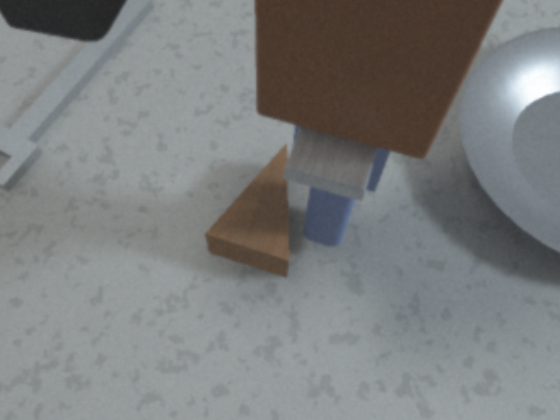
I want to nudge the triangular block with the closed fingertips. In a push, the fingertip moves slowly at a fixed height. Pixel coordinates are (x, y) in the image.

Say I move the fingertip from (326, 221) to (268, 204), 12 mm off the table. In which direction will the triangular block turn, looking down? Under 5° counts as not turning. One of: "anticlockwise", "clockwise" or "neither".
anticlockwise
